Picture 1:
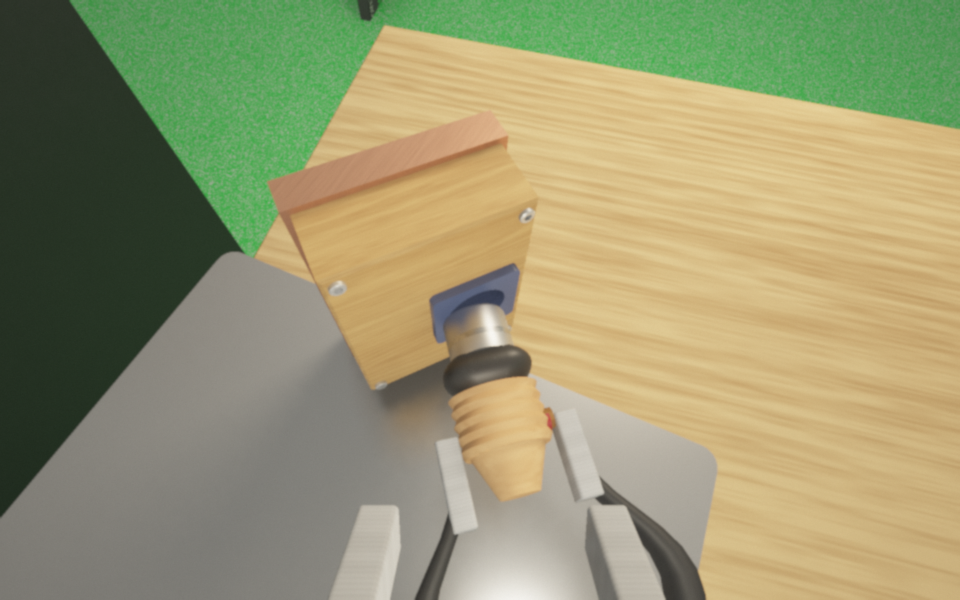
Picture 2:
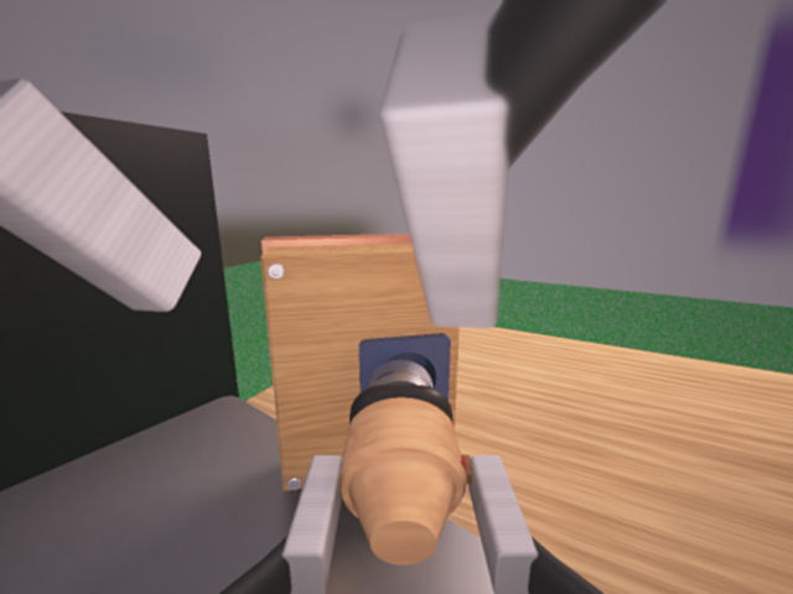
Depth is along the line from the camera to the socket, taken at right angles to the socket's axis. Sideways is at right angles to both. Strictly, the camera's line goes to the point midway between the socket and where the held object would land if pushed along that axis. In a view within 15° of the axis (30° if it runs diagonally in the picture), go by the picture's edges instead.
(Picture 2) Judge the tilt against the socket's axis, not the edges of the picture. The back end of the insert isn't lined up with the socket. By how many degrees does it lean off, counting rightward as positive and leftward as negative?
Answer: -11.4°
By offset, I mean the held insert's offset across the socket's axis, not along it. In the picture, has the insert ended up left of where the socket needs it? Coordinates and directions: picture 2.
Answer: Yes
